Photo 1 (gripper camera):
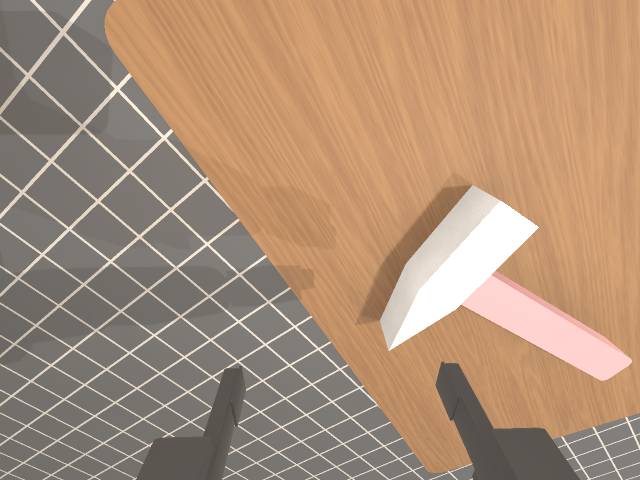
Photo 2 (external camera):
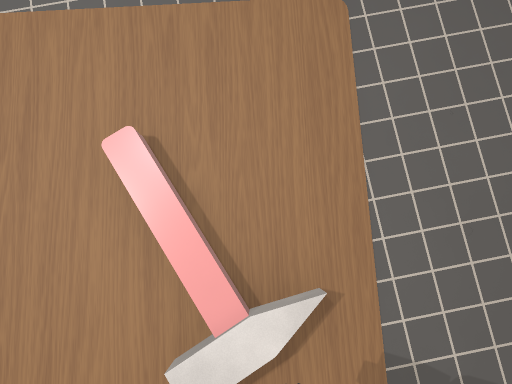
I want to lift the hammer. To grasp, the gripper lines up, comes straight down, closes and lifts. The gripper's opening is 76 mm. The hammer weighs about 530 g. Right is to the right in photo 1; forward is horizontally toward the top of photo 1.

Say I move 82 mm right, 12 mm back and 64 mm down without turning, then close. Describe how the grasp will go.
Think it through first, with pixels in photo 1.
Open fingertips: (404, 297) and (527, 295)
Their height above the table: 17 mm
Way in: a finger hits the hammer at (407, 317).
Answer: A finger hits the hammer on the way in.

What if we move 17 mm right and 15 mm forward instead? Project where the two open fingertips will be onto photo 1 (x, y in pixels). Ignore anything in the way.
(287, 349) and (491, 344)

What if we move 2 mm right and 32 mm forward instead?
(240, 314) and (461, 310)

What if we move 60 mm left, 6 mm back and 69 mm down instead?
(169, 287) and (295, 285)

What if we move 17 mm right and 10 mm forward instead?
(286, 358) and (487, 354)

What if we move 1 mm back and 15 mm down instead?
(251, 350) and (424, 346)

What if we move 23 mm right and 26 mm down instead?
(304, 329) and (465, 326)

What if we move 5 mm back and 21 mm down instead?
(254, 345) and (419, 342)

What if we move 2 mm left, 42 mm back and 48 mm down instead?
(265, 355) and (391, 353)
